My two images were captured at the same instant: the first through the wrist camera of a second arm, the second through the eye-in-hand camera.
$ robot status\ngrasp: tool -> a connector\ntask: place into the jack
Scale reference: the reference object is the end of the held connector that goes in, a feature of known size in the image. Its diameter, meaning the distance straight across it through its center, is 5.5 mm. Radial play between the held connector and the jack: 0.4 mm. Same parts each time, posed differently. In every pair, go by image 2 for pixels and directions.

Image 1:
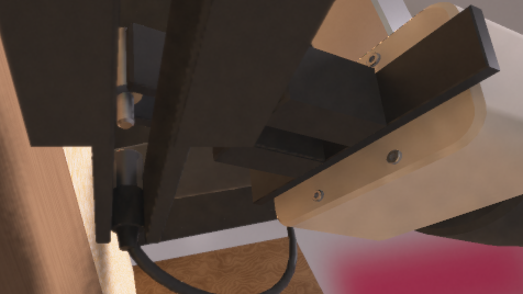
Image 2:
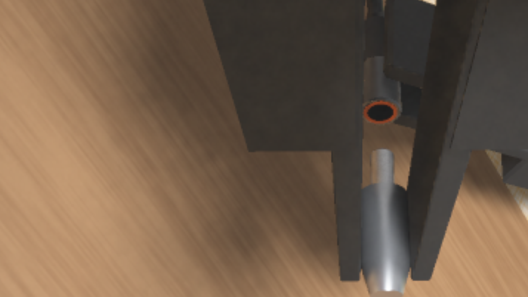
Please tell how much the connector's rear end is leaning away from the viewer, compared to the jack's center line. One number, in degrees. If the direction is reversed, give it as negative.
0
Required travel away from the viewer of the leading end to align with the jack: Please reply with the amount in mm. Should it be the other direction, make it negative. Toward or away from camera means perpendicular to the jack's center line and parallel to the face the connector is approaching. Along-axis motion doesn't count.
0.0
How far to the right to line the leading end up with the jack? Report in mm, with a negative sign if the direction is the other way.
0.0
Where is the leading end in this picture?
(381,153)
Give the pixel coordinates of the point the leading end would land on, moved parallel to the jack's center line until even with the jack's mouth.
(380,112)

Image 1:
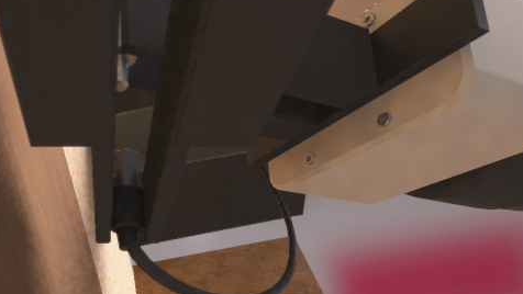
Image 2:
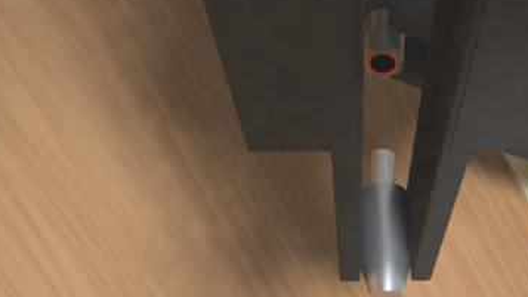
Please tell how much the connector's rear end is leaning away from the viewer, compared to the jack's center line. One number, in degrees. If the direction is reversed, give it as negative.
2
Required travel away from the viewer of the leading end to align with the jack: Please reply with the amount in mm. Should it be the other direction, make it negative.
-2.0
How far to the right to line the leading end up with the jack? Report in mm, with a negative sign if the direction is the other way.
-0.7
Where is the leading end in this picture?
(381,153)
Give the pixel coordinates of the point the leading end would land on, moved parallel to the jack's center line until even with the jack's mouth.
(385,69)

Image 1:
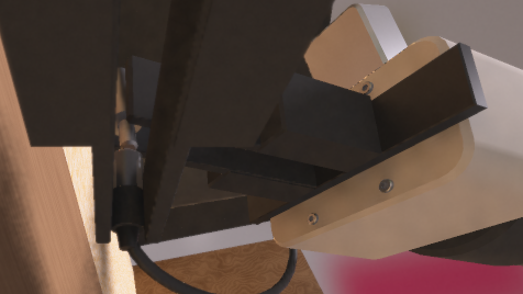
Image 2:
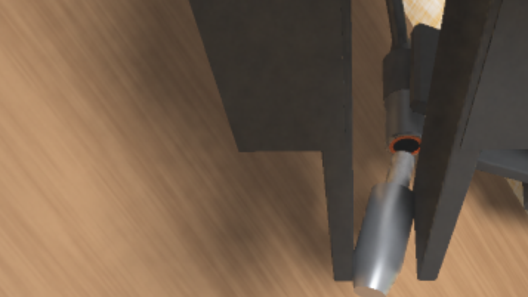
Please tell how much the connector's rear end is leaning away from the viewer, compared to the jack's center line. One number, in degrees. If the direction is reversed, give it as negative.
-2
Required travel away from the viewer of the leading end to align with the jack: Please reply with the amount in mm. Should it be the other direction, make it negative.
1.5
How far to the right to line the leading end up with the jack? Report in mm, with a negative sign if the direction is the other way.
0.5
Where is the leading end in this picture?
(404,155)
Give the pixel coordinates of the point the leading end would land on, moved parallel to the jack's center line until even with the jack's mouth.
(403,142)

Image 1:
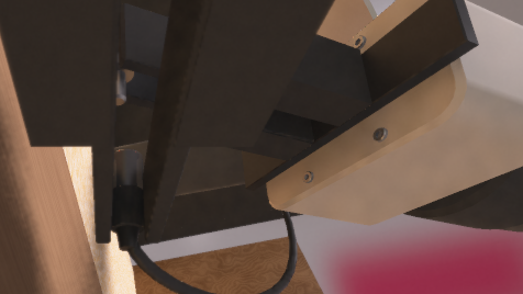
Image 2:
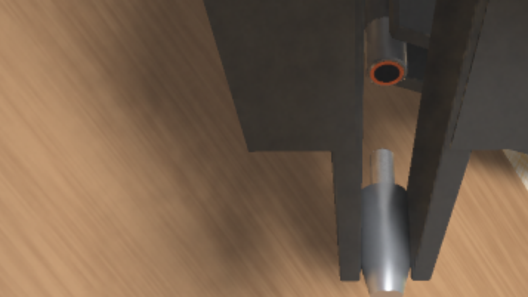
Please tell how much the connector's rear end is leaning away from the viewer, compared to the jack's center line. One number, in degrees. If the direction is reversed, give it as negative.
0
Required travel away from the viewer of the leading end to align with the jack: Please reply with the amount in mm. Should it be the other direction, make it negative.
-1.4
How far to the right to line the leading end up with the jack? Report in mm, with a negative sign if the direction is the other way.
2.3
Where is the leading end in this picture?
(381,153)
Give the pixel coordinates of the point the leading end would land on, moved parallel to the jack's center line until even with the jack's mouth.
(377,78)

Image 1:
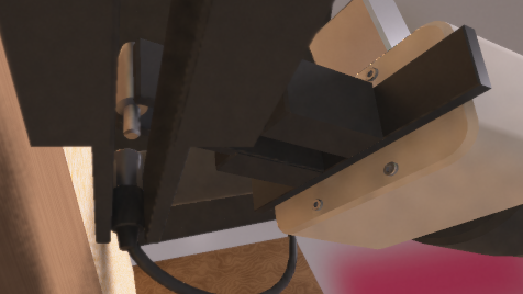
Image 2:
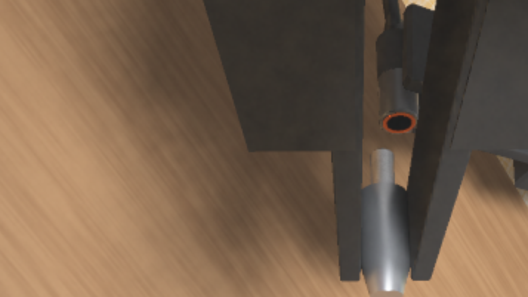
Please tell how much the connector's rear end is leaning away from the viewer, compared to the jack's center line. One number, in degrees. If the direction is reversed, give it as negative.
-1
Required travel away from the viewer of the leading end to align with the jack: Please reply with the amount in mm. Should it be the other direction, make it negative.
4.7
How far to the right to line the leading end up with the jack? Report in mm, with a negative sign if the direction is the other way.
4.4
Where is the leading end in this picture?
(381,153)
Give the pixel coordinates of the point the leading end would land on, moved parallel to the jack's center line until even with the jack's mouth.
(380,112)
